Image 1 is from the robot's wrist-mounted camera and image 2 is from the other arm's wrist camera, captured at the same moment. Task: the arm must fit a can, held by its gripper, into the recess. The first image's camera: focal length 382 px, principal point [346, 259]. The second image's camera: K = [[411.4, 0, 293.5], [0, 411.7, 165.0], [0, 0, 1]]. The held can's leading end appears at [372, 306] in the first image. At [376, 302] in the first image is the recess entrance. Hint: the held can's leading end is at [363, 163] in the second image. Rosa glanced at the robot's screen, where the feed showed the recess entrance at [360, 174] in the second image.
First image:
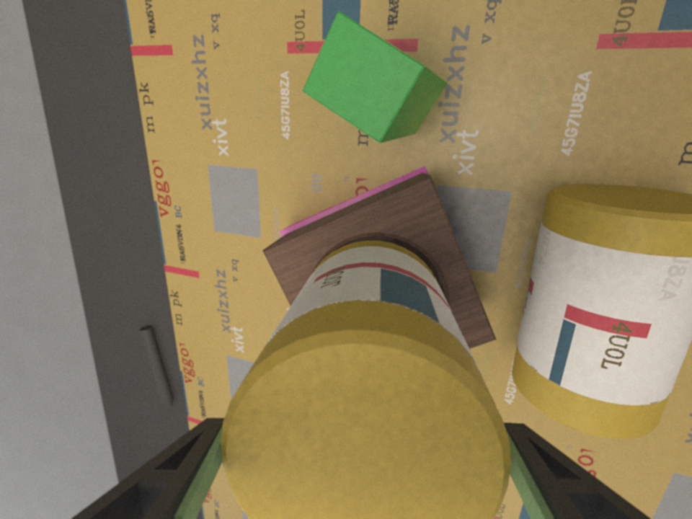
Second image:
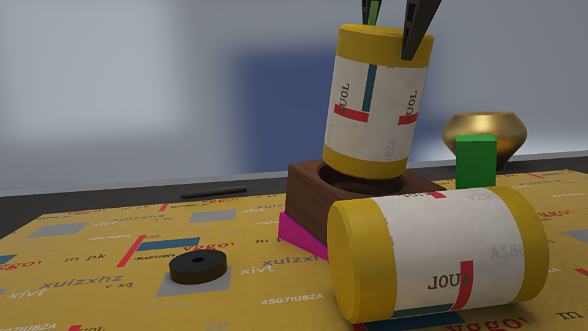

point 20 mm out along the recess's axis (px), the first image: [375, 318]
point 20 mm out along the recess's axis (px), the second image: [364, 150]
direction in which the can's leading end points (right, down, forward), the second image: [-0.10, 0.92, 0.39]

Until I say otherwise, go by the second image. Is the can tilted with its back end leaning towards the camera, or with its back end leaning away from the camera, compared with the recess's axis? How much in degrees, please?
1° towards
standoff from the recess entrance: 9 mm

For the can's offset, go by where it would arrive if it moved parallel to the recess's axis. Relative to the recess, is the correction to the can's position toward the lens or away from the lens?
Toward the lens

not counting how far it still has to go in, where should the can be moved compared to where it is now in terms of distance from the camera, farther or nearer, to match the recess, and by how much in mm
nearer, 2 mm
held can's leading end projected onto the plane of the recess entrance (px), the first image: [372, 300]
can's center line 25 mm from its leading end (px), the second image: [368, 131]
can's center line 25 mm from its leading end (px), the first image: [370, 329]
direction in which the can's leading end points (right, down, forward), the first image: [0.09, -0.24, 0.97]
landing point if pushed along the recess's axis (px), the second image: [361, 174]

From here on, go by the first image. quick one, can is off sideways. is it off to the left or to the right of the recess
to the left

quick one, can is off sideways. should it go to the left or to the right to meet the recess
to the right
